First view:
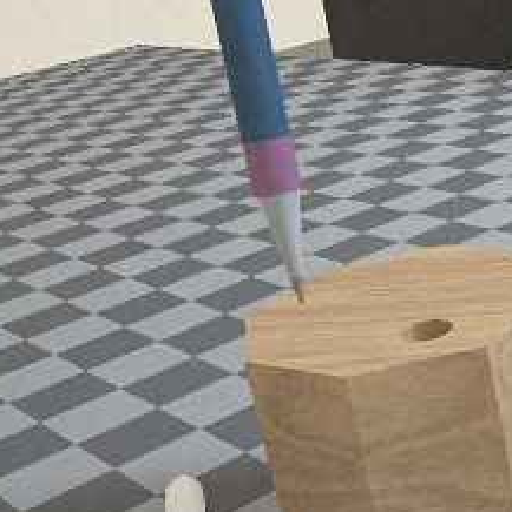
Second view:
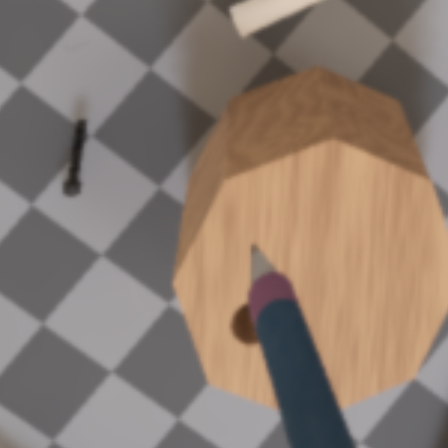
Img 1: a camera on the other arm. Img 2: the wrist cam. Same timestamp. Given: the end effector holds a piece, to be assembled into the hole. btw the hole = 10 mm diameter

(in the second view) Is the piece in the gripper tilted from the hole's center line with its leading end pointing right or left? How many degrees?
8.6 deg left
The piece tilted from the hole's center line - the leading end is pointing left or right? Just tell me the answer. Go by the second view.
left
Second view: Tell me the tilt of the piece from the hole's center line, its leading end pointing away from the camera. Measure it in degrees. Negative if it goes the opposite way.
2.8
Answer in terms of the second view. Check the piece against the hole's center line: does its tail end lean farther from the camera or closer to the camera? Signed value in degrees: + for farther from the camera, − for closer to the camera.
-2.8
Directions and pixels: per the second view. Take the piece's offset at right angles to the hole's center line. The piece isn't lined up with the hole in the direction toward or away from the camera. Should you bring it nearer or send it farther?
Farther
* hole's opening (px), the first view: x=426, y=330
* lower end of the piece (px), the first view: x=302, y=302
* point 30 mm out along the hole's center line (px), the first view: x=396, y=178
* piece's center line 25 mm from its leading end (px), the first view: x=273, y=172
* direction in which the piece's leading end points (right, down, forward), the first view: [0.18, 0.97, 0.15]
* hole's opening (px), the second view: x=253, y=323
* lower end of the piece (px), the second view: x=253, y=245
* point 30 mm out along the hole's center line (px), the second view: x=253, y=415
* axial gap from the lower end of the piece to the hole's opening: 8.1 mm
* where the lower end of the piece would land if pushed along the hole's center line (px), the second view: x=253, y=226
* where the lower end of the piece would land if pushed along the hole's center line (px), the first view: x=311, y=341
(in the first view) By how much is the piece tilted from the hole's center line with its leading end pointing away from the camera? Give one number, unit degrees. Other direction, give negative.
-9.1
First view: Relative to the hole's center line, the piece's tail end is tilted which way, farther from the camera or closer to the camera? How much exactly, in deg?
9.1 deg farther
